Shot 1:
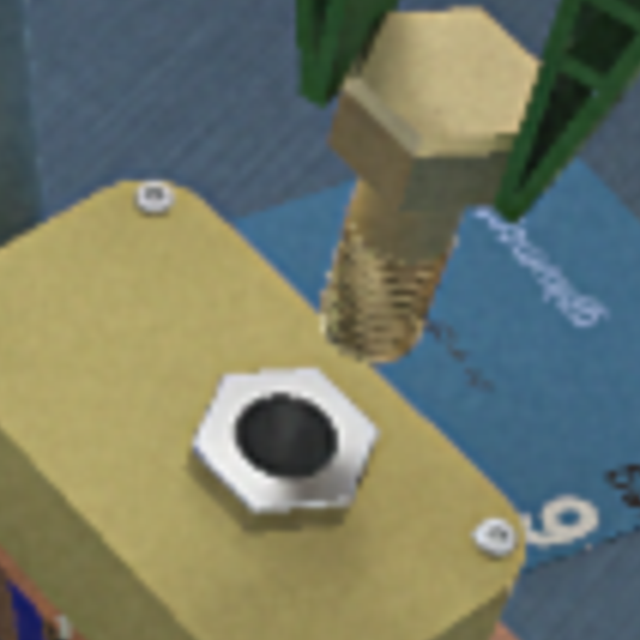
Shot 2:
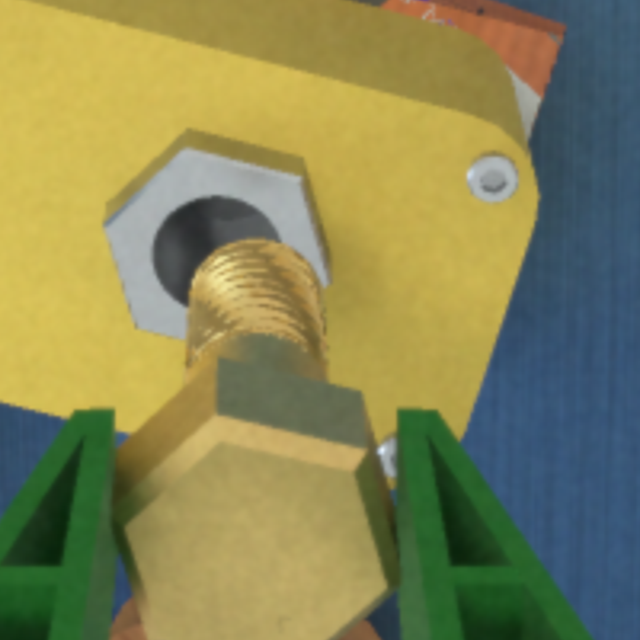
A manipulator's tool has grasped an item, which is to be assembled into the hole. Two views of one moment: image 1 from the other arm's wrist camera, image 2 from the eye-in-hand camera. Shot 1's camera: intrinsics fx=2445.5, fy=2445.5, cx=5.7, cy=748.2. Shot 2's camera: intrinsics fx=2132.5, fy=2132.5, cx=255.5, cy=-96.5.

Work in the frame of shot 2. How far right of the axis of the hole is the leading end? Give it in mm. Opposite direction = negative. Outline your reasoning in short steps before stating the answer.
Leading end at (256, 297), hole at (217, 256)
Gap along the axis ≈ 19.0 mm
Pushed straight in, it lands at (261, 203)
Its miss has a component of 39.9 px right
Scale that way ≈ 10.42 px/mm
Offset = 39.9 / 10.42 = 3.8 mm
Final answer: 3.8
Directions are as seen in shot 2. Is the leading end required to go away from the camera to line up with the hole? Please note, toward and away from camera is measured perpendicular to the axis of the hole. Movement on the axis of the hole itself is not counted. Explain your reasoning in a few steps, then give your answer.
Shot 2: leading end at (256, 297), hole at (217, 256)
Shot 1: leading end at (368, 324), hole at (285, 436)
Let g be the gap along the axis, d the offset away from shot 2's camera, and s the offset to the right in shot 2
s ≈ 3.8 mm
In shot 2 it looks 3.2 mm out along the axis: 0.45 g + 0.89 d - 0.02 s = 3.2
In shot 1 it looks 14.2 mm out along the axis: 0.6 g - 0.71 d - 0.37 s = 14.2
Solving: g = 19.0 mm, d = -5.9 mm
Final answer: yes
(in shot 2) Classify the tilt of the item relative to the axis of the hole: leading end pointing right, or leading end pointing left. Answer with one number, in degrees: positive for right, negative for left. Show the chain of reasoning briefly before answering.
Leading end at (256, 297)
30 mm back along its center line: (256, 483)
If it were straight, that would be at (245, 489)
The difference has a component of 10.5 px right
At about 13.59 px/mm, that's 10.5 / 13.59 = 0.8 mm
Its back end leans asin(0.8 / 30) = 2° that way, so its leading end points left
Final answer: -2
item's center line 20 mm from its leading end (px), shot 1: (407, 205)
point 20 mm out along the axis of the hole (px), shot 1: (311, 330)
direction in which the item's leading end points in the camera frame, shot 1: [-0.08, 0.47, 0.88]
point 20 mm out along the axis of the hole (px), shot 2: (207, 359)
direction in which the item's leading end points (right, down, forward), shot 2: [0.00, -0.28, 0.96]
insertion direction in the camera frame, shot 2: [0.03, -0.29, 0.96]
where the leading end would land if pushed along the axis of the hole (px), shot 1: (341, 425)
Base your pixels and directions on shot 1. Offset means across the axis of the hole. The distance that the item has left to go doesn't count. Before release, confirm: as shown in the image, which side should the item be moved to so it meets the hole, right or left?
Left
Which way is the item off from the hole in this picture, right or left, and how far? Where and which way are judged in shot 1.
Right, 6.1 mm
